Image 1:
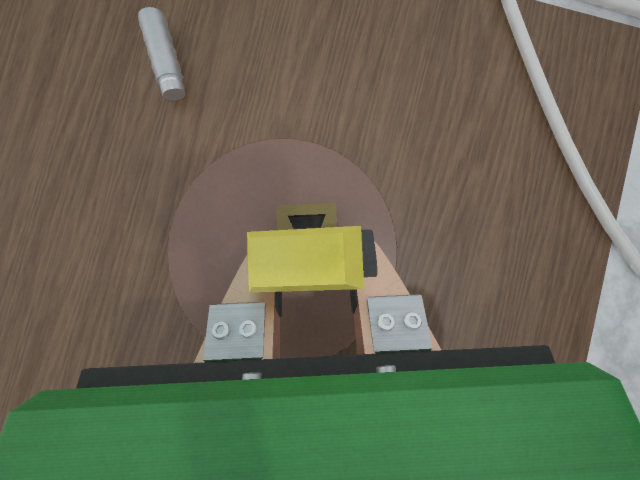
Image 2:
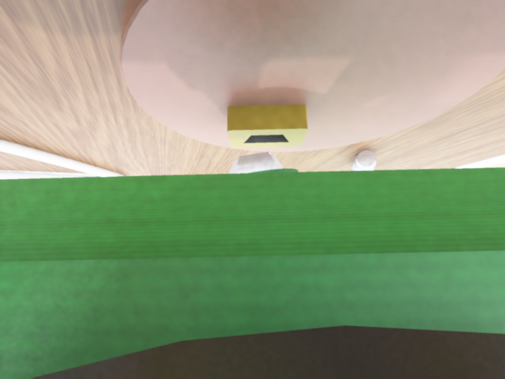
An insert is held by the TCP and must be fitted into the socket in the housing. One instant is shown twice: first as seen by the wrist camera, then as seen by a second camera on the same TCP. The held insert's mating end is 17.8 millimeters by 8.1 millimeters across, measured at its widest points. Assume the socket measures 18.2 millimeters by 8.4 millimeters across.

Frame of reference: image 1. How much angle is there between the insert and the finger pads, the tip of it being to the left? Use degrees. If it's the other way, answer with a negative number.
-8
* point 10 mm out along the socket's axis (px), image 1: (306,221)

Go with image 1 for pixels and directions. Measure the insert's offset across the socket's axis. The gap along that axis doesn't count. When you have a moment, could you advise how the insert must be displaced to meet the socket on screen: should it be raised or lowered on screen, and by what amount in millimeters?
Raised, 16.2 mm

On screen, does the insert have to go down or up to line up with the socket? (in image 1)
Up
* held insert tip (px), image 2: (253,156)
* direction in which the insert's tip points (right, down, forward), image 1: [0.12, 0.05, 0.99]
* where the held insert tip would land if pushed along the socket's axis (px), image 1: (319,257)
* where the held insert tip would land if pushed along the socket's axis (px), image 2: (253,121)
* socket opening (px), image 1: (307,223)
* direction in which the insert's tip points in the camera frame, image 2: [-0.16, -0.97, 0.17]
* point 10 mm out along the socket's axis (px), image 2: (267,164)
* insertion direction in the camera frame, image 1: [-0.02, 0.04, 1.00]
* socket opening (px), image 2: (266,139)
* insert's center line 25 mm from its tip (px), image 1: (311,259)

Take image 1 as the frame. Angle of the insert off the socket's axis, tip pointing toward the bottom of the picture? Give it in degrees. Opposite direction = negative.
0
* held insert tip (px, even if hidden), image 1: (319,258)

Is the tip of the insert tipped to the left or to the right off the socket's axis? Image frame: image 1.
right

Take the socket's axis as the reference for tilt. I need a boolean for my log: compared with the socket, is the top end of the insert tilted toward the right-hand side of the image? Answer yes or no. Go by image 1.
no
